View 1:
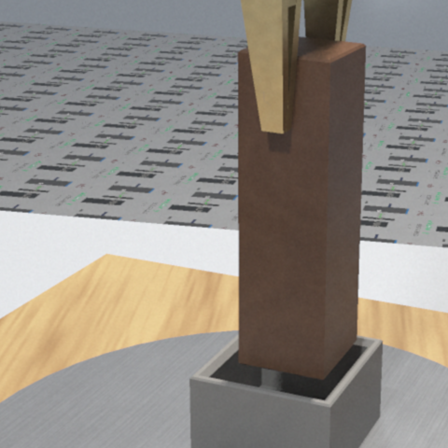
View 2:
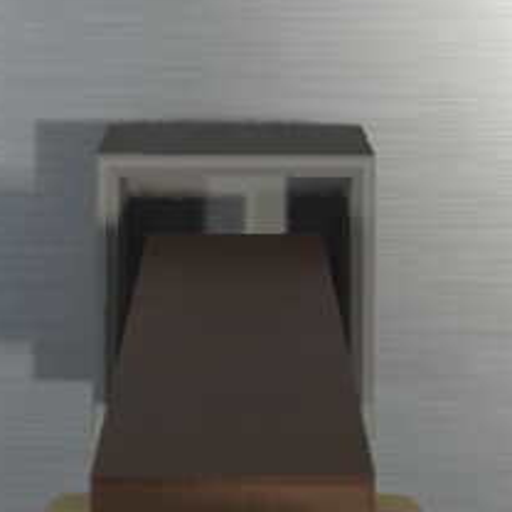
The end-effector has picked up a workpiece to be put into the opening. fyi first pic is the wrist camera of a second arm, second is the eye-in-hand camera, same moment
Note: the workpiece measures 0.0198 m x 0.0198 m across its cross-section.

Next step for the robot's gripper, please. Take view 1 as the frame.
It's lined up and straight, so push it straight in.
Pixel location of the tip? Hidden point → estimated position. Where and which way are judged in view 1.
(299, 353)
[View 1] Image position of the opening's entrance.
(290, 357)
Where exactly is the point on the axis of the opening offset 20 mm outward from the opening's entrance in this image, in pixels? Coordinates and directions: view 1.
(291, 274)
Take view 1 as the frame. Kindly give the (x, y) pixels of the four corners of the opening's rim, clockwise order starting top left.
(206, 373), (261, 322), (368, 342), (323, 397)
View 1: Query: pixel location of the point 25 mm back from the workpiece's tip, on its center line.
(300, 248)
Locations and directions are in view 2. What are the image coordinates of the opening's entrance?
(234, 297)
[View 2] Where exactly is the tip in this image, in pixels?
(234, 320)
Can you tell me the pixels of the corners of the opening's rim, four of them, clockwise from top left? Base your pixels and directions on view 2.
(117, 178), (352, 179), (351, 418), (115, 418)
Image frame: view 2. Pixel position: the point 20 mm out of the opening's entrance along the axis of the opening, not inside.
(233, 354)
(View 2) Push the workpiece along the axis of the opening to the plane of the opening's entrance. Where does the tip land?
(234, 316)
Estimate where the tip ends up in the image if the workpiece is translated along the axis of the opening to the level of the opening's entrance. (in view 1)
(299, 358)
